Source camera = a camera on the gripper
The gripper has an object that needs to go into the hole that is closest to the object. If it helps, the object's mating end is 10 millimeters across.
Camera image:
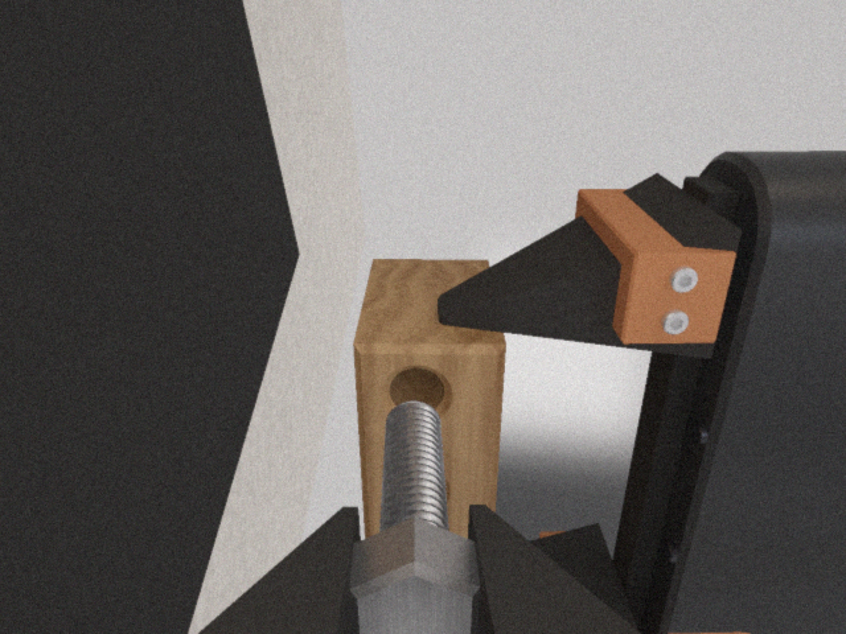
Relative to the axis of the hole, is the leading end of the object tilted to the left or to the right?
left

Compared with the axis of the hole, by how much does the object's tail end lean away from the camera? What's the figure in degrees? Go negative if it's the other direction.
+0.1

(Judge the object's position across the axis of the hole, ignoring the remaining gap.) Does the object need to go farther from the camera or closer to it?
Farther from the camera, by 2 mm.

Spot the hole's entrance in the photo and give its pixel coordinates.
x=416, y=396

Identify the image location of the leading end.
x=413, y=422

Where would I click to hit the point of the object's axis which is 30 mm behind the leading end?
x=414, y=556

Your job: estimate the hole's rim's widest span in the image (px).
56 px

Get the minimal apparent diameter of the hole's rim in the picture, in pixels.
46 px

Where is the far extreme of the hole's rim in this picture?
x=415, y=418

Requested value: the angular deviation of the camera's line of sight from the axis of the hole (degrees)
34.0°

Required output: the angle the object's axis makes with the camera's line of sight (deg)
36.6°

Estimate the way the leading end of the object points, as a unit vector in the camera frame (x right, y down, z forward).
[-0.02, -0.45, 0.89]

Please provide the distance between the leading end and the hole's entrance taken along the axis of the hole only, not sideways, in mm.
11 mm

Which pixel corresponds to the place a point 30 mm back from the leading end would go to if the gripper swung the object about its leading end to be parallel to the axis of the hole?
x=406, y=556

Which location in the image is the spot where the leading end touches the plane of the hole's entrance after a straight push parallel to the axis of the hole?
x=414, y=388

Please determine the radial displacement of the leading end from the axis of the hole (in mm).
2 mm
